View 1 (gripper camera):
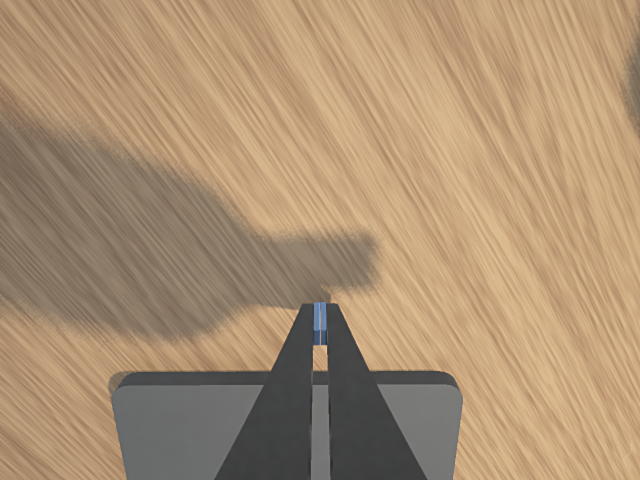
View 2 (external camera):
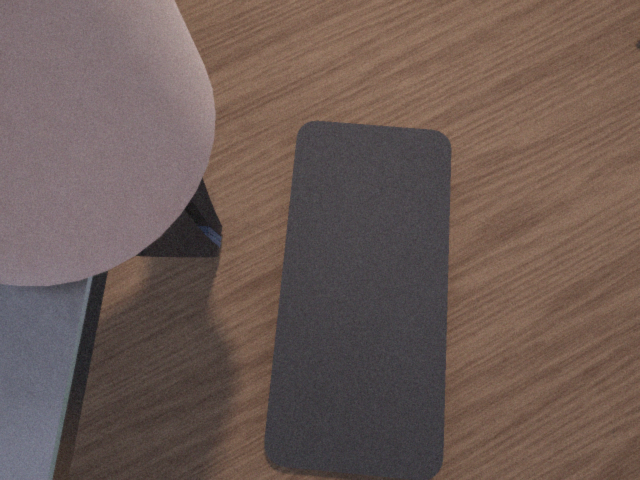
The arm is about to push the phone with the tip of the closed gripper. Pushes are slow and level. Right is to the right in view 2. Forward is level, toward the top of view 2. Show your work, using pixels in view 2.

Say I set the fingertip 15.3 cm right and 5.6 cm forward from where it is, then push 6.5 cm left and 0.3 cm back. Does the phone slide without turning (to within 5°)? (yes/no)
Center of mass: (363, 285)
Path: (530, 129) to (398, 136)
Looking along the push, its line passes 7.2 cm right of the center of mass.
Pushing on the right turns it counterclockwise.
Answer: no
